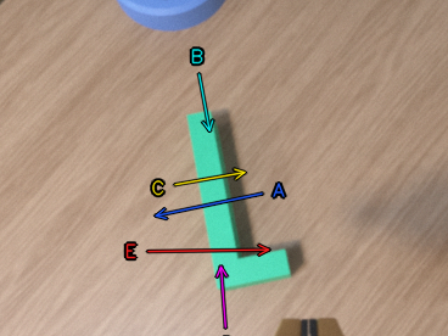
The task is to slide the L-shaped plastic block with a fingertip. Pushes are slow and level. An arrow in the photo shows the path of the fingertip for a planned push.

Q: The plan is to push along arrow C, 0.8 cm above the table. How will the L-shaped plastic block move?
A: It slides, and turns clockwise by about 40° (seen from above).

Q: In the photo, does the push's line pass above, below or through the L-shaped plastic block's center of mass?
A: Above it

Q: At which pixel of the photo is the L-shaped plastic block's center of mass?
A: (226, 214)

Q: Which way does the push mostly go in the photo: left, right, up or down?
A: right

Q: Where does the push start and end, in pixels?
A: From (174, 184) to (244, 172)
